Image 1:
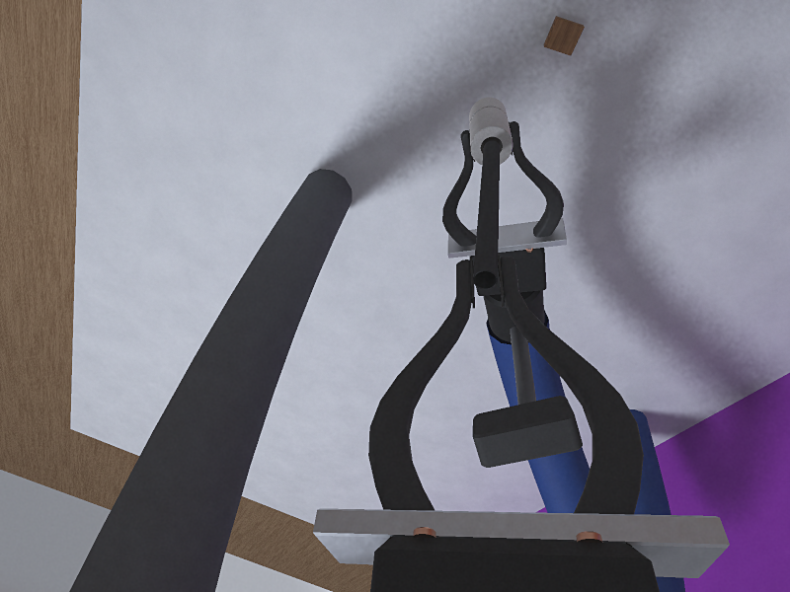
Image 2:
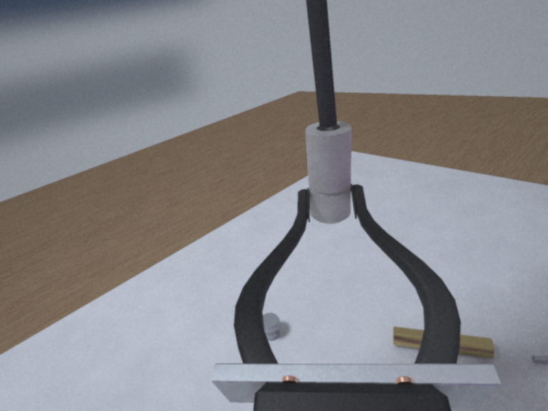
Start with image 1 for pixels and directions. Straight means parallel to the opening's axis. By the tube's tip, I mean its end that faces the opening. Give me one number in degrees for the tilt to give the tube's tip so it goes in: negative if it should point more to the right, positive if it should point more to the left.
+4°
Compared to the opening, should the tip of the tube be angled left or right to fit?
Left.
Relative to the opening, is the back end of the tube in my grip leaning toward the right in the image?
No
